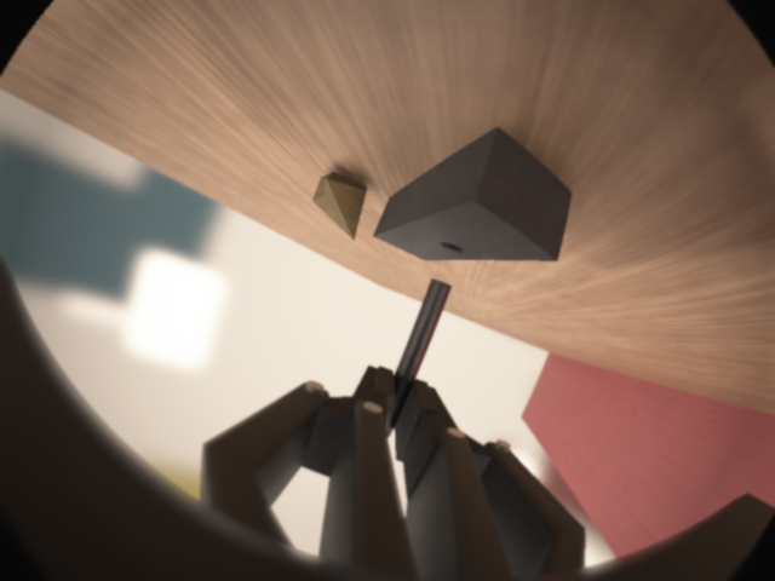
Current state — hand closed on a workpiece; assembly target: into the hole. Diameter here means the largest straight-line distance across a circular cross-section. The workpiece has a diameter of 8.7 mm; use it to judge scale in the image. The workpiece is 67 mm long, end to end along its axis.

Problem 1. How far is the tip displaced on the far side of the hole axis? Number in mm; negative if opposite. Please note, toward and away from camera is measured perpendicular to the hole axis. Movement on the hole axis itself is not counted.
3.1
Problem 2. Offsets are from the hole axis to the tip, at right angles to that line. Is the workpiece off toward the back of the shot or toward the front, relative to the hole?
Toward the back
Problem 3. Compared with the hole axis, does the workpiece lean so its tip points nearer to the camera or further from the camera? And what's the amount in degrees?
1.4° nearer
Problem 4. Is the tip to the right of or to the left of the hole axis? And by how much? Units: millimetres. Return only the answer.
1.0 mm right
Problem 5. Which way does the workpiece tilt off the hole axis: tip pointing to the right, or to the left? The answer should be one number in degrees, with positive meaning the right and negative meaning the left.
-0.7
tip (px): [441, 282]
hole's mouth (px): [451, 247]
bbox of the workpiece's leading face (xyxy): [431, 278, 452, 286]
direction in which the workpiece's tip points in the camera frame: [0.36, -0.93, 0.00]
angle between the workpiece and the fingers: 90.0°
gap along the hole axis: 13.6 mm
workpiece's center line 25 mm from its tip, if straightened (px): [417, 342]
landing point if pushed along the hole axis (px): [453, 250]
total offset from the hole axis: 3.3 mm
